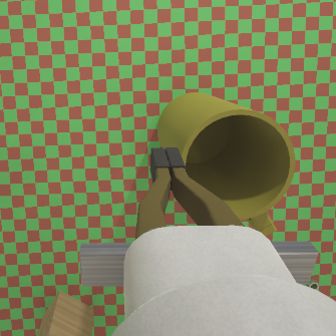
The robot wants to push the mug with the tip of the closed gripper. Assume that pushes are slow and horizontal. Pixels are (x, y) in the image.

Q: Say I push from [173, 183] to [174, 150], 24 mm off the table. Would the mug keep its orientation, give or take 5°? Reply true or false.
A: false
